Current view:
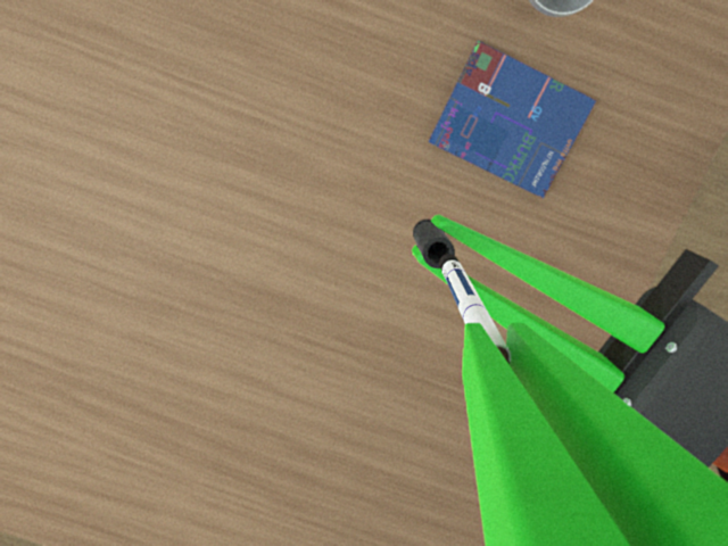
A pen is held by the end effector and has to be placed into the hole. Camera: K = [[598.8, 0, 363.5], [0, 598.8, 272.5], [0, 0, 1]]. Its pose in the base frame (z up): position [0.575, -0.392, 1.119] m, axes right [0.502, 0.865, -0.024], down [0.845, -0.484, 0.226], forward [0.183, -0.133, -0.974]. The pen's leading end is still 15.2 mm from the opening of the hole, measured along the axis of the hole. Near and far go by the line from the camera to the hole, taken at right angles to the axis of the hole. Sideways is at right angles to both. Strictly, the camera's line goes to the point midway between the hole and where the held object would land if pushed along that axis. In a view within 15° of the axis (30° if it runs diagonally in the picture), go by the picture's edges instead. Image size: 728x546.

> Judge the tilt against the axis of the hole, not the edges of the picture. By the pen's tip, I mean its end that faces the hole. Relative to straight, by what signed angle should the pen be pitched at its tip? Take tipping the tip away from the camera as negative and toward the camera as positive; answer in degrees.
-3°
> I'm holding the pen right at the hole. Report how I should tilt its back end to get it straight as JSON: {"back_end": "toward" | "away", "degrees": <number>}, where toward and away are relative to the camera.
{"back_end": "toward", "degrees": 3}
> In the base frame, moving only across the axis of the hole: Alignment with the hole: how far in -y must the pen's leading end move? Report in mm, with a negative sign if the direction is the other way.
1.3
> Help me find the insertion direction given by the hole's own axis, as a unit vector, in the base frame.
[-0.06, -0.02, -1.00]
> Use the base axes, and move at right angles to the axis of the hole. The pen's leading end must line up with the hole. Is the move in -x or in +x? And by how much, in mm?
0.7 mm -x
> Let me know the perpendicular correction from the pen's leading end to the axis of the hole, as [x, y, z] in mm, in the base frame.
[-0.7, -1.3, 0.1]
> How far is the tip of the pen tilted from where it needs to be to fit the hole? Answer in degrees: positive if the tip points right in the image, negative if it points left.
+2°
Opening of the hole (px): (438, 253)
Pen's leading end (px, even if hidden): (448, 262)
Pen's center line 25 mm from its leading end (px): (459, 284)
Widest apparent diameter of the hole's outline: 22 px
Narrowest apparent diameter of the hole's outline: 21 px
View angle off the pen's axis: 20°
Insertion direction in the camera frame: [-0.02, -0.26, 0.96]
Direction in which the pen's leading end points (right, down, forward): [-0.02, -0.32, 0.95]
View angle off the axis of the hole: 16°
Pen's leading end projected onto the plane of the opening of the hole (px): (442, 252)
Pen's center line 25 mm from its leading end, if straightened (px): (459, 280)
